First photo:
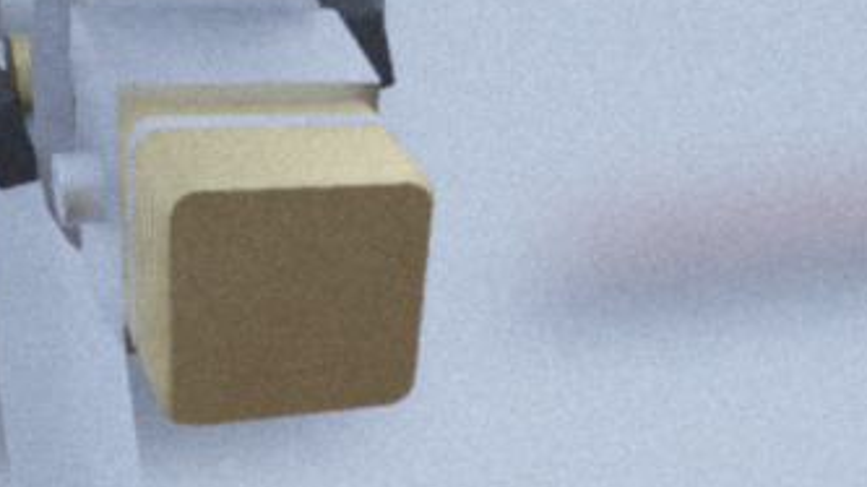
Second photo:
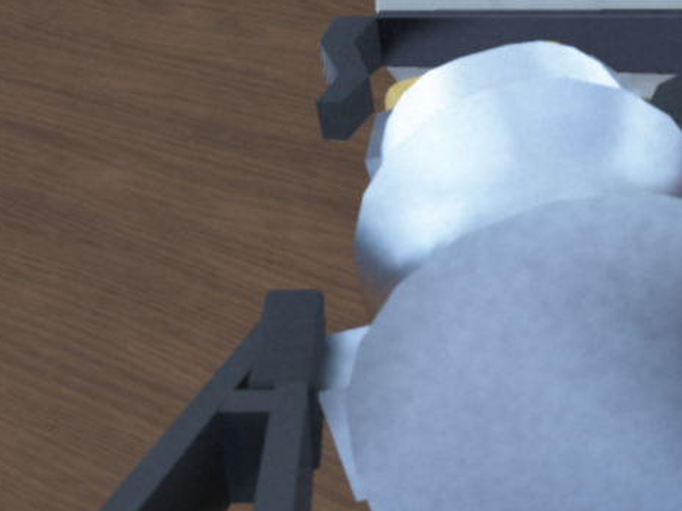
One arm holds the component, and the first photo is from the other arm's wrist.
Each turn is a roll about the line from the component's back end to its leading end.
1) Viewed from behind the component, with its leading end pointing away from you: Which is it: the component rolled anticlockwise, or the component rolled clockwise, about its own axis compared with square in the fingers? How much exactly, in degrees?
Anticlockwise, 14°

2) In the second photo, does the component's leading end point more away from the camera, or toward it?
Away

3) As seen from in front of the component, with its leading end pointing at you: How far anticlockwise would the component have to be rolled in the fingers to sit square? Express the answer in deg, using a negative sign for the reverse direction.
14

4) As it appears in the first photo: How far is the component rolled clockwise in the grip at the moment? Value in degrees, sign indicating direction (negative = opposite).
14
